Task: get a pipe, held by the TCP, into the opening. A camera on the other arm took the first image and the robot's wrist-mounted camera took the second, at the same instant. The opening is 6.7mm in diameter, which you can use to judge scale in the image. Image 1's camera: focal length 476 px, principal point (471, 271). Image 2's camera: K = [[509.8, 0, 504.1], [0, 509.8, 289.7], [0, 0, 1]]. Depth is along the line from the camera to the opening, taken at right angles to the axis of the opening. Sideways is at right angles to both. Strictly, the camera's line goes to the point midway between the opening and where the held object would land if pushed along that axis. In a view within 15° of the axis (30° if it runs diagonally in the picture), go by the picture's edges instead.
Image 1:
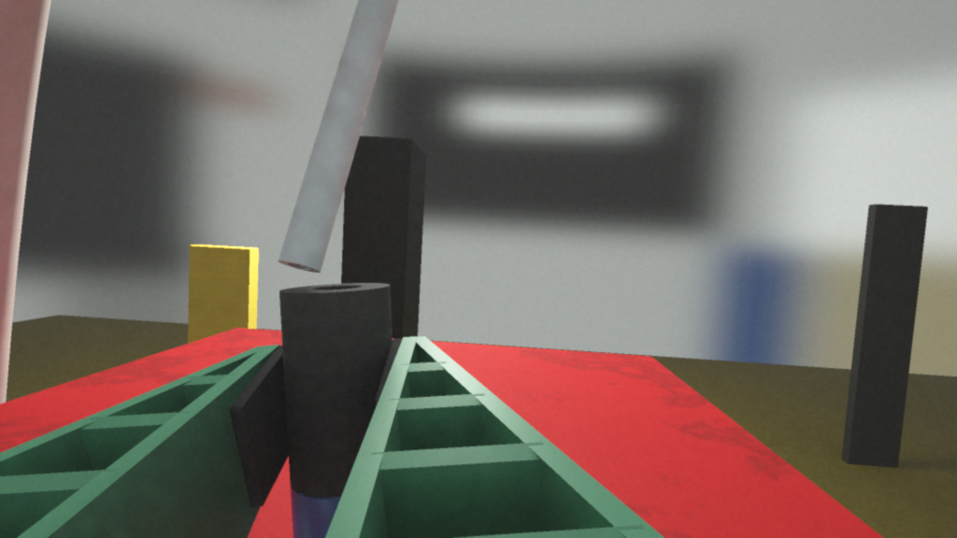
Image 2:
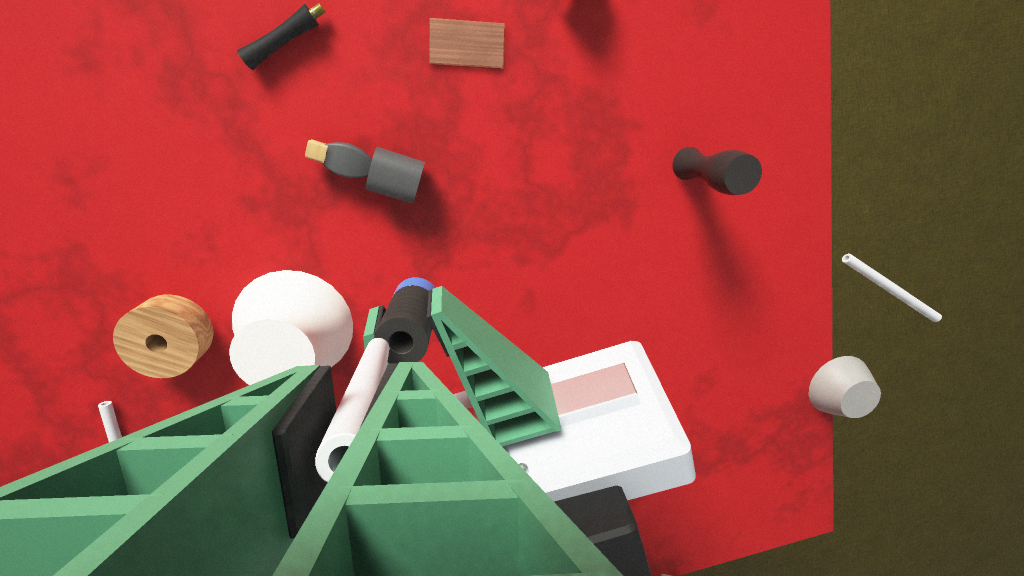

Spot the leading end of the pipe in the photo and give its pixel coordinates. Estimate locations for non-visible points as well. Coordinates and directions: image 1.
(299, 266)

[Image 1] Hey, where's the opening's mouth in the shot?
(336, 287)

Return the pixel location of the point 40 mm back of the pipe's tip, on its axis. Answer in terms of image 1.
(369, 30)

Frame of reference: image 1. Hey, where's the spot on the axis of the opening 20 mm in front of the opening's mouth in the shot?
(329, 145)

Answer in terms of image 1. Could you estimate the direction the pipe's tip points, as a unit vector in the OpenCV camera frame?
[-0.22, 0.96, -0.19]

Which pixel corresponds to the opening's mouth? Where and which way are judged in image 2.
(401, 342)

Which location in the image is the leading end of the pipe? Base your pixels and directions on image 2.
(378, 348)

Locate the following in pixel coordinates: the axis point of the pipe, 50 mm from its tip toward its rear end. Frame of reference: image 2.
(365, 389)

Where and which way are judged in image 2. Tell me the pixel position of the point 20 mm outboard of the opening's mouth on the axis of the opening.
(388, 378)

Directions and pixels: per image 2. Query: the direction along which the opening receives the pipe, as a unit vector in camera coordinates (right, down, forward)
[-0.04, -0.34, 0.94]

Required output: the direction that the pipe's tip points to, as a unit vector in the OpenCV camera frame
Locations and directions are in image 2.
[-0.20, -0.03, 0.98]

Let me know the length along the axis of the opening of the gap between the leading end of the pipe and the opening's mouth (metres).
0.003 m

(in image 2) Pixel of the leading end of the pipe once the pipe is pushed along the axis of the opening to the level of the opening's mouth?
(380, 343)

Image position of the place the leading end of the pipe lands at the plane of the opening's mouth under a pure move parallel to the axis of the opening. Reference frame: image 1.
(300, 288)

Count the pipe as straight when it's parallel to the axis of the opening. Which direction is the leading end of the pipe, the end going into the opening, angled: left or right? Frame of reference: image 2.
left

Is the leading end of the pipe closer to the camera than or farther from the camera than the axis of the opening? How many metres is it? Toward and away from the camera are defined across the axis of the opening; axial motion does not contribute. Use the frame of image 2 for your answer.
Farther, 0.003 m

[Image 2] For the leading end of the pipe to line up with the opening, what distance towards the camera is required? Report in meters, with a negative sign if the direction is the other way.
0.003

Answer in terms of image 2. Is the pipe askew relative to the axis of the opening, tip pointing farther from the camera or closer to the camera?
Farther

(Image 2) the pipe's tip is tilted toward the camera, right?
no
